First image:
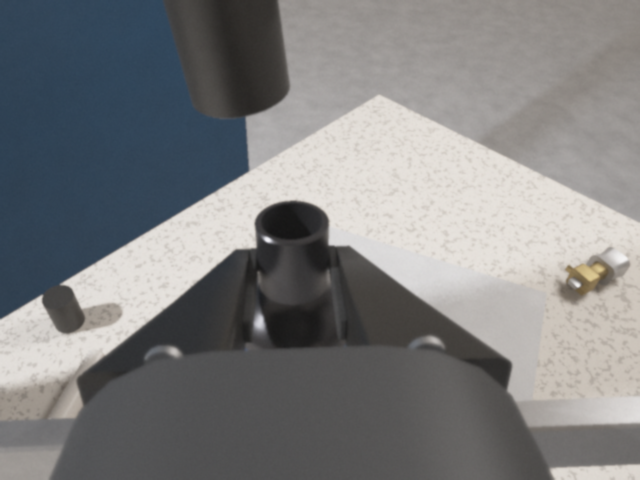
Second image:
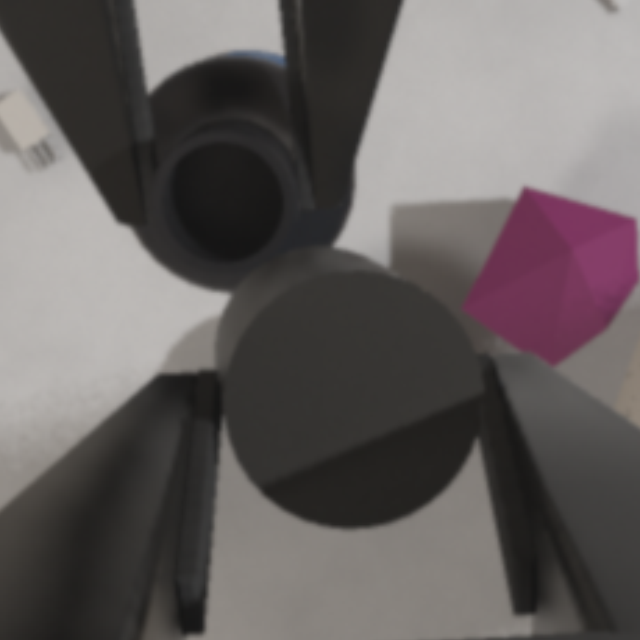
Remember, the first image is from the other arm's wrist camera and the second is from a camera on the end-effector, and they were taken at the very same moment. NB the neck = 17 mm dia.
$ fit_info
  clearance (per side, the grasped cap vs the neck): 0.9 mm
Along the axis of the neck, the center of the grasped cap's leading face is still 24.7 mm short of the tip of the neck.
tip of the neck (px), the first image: (291, 220)
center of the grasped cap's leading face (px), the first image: (241, 93)
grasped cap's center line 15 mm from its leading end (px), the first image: (226, 22)
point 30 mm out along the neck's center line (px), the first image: (287, 93)
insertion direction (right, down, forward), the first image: [0.01, 0.78, 0.63]
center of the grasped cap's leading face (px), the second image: (320, 352)
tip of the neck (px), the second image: (222, 203)
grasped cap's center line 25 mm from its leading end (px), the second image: (348, 392)
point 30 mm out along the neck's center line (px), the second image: (201, 241)
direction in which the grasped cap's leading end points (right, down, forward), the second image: [-0.13, -0.13, 0.98]
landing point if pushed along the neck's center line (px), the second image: (321, 305)
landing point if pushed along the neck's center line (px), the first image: (249, 190)
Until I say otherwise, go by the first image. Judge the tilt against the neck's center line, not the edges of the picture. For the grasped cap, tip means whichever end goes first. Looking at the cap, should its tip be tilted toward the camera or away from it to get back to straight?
toward
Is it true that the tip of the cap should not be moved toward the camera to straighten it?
No
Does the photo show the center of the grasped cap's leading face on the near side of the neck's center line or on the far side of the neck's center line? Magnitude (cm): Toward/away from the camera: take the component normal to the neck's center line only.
far side, 1.34 cm
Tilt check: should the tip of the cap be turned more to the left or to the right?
left
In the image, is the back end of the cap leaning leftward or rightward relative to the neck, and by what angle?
Leftward, 6°
